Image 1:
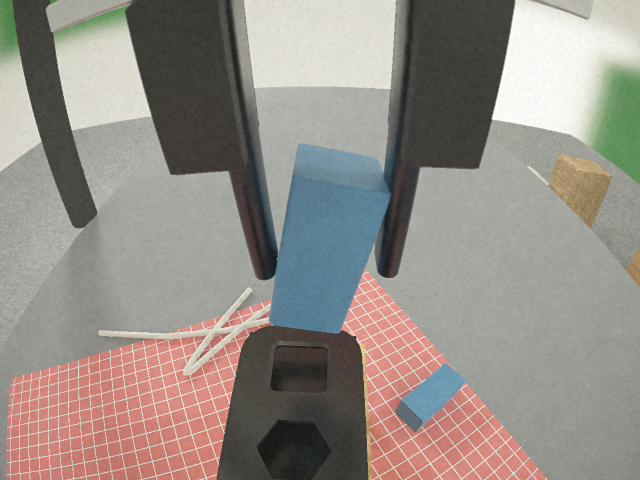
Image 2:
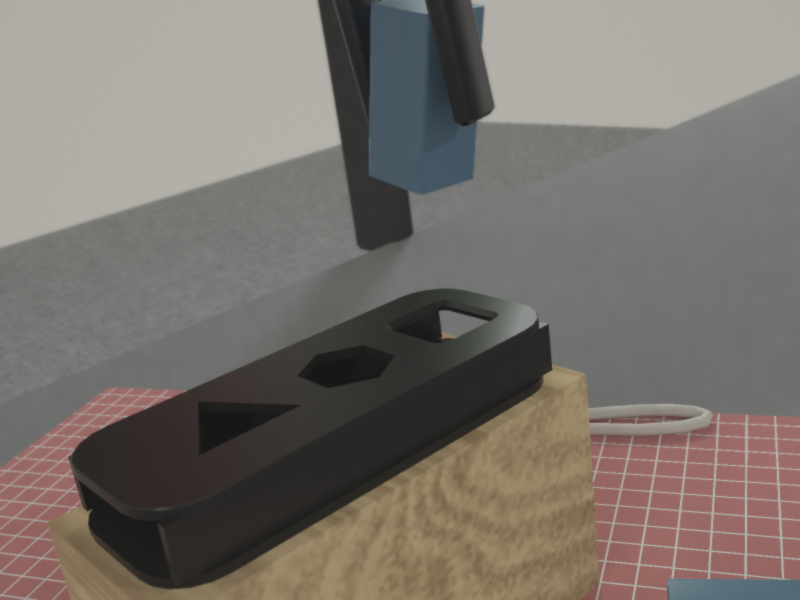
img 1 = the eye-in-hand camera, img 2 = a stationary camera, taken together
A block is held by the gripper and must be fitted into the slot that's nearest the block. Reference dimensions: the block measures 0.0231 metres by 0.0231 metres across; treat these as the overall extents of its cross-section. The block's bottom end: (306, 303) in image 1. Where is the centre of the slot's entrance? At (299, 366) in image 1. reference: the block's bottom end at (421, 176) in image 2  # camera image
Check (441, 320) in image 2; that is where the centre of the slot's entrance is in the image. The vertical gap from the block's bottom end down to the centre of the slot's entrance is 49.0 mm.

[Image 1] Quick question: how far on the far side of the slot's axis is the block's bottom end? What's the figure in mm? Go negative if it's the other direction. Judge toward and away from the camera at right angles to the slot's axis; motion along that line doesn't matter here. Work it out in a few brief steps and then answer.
Image 1: tip at (306, 303), slot at (299, 366)
Image 2: tip at (421, 176), slot at (441, 320)
Let g be the gap along the axis, d the offset away from image 1's camera, and s the offset to the right in image 1
s ≈ 3.5 mm
In image 1 it looks 20.9 mm out along the axis: 0.52 g + 0.86 d - 0.02 s = 20.9
In image 2 it looks 43.2 mm out along the axis: 0.93 g + 0.27 d - 0.25 s = 43.2
Solving: g = 48.9 mm, d = -5.2 mm
Answer: -5.2

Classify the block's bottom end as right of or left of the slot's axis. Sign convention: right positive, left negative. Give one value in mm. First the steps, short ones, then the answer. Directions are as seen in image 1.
Tip at (306, 303), slot at (299, 366)
Gap along the axis ≈ 49.0 mm
Pushed straight in, it lands at (308, 375)
Its miss has a component of 7.8 px right
Scale that way ≈ 2.23 px/mm
Offset = 7.8 / 2.23 = 3.5 mm
Answer: 3.5

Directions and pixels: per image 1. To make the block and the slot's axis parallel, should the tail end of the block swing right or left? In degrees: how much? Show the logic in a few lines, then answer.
Tip at (306, 303)
30 mm back along its center line: (325, 228)
If it were straight, that would be at (304, 229)
The difference has a component of 20.6 px right
At about 3.62 px/mm, that's 20.6 / 3.62 = 5.7 mm
Its tail end leans asin(5.7 / 30) = 11° that way, so its tip points left
Answer: 11° left

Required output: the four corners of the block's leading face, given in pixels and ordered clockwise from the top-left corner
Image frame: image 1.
(275, 275), (338, 284), (341, 334), (267, 324)

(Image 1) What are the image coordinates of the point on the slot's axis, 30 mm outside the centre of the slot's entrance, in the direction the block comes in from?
(297, 326)

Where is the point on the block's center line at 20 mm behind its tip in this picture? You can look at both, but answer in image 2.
(423, 109)

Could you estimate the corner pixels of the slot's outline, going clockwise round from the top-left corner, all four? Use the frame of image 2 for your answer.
(386, 325), (441, 300), (496, 314), (441, 342)

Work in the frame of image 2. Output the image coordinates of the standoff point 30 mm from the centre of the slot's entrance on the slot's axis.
(430, 231)

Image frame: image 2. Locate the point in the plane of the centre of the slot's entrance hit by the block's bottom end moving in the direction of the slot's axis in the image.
(439, 327)

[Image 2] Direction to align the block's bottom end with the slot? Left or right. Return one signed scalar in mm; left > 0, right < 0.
-0.8

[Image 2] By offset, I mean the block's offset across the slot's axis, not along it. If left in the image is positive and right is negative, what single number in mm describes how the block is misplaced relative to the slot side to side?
+0.8 mm

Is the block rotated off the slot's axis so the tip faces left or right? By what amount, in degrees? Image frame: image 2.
9° left
